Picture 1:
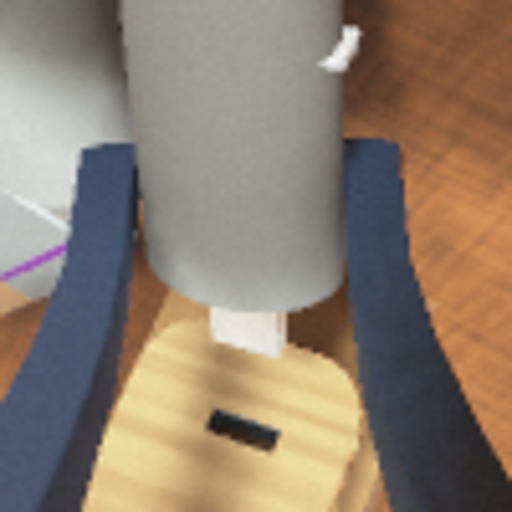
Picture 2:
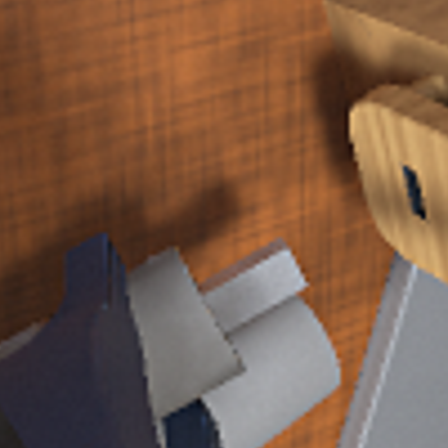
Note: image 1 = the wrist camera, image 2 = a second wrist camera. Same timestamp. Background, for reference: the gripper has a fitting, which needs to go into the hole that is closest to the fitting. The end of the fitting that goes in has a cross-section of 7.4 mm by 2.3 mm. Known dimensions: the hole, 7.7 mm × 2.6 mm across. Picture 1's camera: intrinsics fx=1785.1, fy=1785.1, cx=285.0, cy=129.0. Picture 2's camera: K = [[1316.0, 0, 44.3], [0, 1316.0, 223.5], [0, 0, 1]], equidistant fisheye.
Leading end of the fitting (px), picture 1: x=249, y=342
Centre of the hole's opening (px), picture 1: x=243, y=430
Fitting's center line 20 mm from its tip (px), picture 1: x=241, y=196
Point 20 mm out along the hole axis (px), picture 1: x=240, y=357
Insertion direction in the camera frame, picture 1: [-0.01, 0.52, 0.86]
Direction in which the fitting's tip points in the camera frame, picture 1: [0.03, 0.77, 0.64]
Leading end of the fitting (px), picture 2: x=295, y=261
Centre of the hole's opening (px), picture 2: x=414, y=192
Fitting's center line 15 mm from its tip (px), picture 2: x=190, y=320
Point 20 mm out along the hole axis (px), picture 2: x=297, y=276
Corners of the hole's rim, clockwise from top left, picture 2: x=402, y=165, x=416, y=172, x=426, y=219, x=412, y=212
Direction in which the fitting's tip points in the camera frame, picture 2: [0.86, -0.50, -0.10]
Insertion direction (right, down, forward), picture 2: [0.82, -0.52, 0.24]
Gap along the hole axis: 18.3 mm
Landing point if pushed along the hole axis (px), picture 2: x=401, y=186
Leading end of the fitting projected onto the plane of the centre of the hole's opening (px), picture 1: x=251, y=410
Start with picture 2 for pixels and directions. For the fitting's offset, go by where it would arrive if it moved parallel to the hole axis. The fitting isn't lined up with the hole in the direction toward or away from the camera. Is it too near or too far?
Too far
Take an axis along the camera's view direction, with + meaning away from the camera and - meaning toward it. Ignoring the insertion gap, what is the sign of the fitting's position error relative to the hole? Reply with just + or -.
+
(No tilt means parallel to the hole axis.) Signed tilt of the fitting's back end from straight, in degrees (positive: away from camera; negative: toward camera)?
+19°
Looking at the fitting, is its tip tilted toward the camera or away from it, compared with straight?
toward
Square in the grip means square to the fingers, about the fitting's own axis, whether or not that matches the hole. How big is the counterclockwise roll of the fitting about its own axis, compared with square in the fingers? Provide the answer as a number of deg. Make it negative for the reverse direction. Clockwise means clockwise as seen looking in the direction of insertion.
-23
